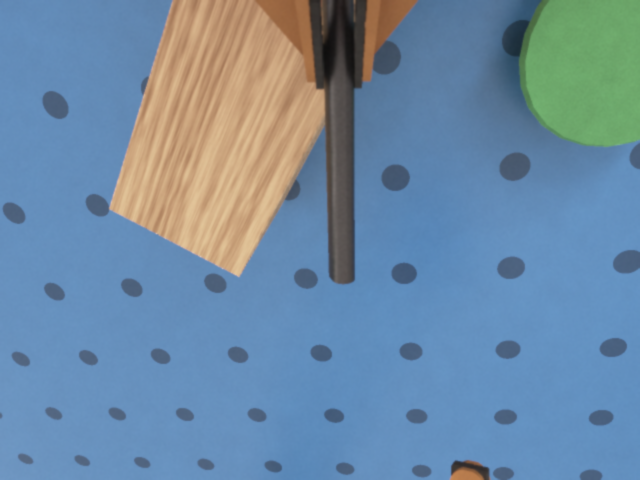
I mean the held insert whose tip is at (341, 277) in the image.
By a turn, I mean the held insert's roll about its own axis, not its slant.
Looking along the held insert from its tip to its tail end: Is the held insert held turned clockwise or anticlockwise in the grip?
Clockwise
